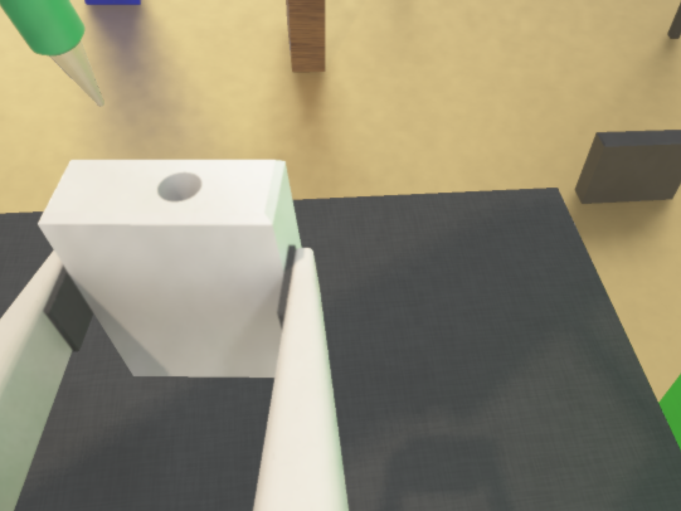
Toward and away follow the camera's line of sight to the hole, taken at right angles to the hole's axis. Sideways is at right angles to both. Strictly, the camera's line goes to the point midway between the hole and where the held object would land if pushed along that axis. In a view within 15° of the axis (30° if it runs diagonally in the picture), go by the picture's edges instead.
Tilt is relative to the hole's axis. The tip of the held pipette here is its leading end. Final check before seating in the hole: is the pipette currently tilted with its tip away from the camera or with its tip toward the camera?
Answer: It is tilted with its tip 6° away from the camera.

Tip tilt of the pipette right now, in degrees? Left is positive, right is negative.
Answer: -8°

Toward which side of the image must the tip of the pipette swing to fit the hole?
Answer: Left

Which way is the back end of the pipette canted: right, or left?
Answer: It's canted left.

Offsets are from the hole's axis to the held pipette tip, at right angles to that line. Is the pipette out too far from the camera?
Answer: Yes

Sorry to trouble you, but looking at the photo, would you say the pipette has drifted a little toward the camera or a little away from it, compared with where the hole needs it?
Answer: away

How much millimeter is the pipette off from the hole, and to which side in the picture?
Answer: 7.8 mm to the left

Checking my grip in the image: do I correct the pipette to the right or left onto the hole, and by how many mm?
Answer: Right, 7.8 mm
